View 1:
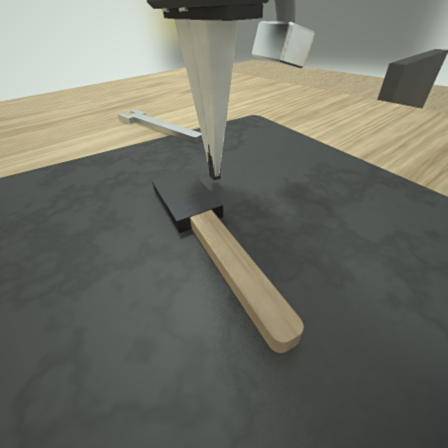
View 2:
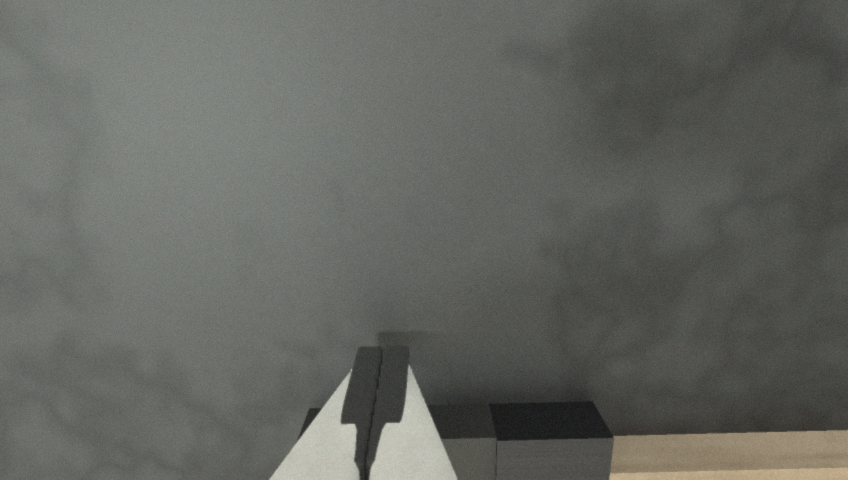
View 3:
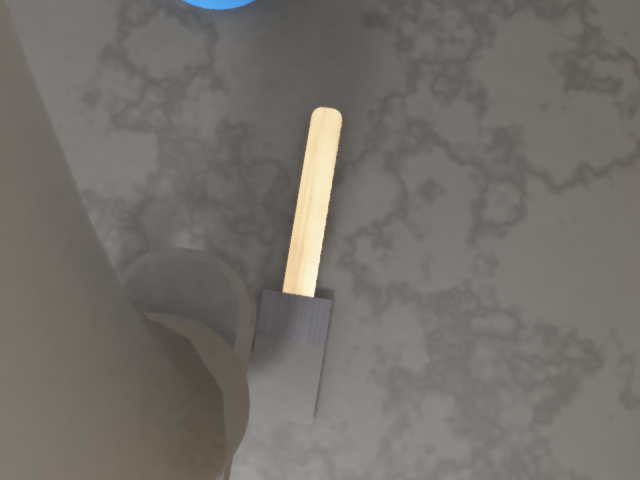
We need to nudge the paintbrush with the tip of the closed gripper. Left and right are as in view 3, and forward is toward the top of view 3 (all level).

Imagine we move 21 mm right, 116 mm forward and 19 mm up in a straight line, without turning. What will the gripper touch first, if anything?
Nothing
